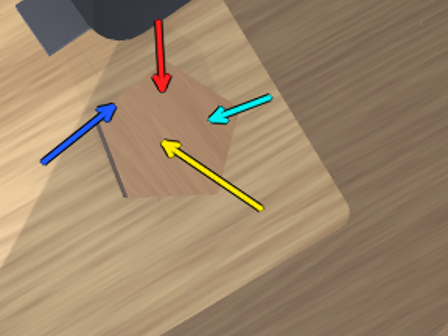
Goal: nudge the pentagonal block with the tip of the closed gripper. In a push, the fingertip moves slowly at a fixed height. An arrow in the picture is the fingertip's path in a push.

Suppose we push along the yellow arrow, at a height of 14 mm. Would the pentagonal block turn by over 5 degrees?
Yes
